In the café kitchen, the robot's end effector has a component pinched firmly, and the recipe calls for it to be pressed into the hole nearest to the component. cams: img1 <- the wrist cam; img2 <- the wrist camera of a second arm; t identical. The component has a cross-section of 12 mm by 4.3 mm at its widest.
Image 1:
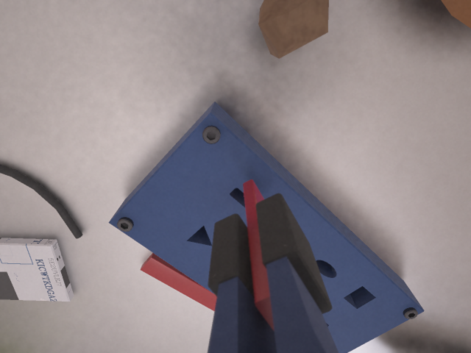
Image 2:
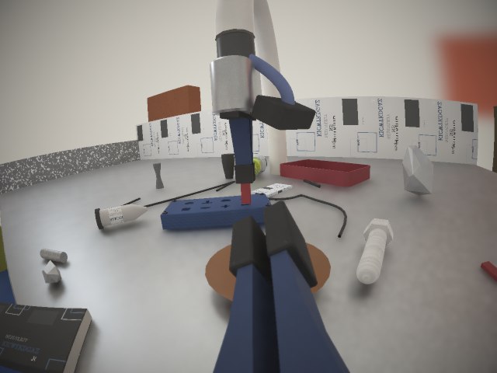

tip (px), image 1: (254, 193)
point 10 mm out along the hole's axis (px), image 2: (245, 197)
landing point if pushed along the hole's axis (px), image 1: (254, 188)
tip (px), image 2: (246, 203)
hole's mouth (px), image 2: (245, 204)
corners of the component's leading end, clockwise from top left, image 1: (242, 183), (252, 178), (266, 203), (257, 208)
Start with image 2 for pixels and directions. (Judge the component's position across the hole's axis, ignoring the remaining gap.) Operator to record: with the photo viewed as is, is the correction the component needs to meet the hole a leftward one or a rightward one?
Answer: Leftward
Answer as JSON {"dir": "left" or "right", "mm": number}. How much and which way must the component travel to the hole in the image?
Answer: {"dir": "left", "mm": 1}
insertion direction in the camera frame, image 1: [0.01, -0.44, 0.90]
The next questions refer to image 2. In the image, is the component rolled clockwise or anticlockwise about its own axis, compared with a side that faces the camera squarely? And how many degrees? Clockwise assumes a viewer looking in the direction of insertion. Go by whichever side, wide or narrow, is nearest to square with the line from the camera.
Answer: Unclear from this view: probably between 43° clockwise and 6° anticlockwise. I'd look again from closer, or from another side.
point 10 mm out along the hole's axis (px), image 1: (244, 213)
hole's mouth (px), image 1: (243, 199)
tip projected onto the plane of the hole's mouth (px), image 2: (246, 206)
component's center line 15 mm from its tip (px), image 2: (245, 191)
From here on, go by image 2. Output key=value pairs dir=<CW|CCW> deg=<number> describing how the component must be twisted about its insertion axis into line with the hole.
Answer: dir=CCW deg=17
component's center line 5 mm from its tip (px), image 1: (255, 199)
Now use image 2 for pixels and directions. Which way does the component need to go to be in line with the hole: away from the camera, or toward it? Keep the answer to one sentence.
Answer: It needs to go away from the camera.
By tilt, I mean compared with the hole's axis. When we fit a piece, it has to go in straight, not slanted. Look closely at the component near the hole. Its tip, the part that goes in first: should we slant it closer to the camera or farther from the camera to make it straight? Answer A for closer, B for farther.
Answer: A
